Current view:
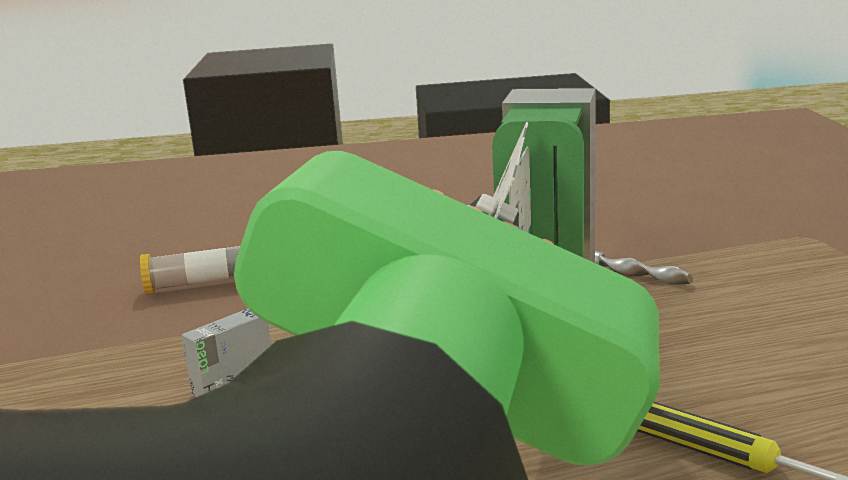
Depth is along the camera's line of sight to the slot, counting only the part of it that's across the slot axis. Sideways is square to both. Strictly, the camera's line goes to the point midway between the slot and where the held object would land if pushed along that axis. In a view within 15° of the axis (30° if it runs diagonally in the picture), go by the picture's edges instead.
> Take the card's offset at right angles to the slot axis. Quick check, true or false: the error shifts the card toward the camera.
True
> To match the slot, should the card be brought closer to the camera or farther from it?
Farther
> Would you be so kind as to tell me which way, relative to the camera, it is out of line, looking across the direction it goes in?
Toward the camera
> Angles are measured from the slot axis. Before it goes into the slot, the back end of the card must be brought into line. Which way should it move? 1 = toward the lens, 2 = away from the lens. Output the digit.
2
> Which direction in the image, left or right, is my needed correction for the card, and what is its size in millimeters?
Right, 26.9 mm
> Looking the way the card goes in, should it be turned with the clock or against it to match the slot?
Against it
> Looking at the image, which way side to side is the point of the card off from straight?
Left
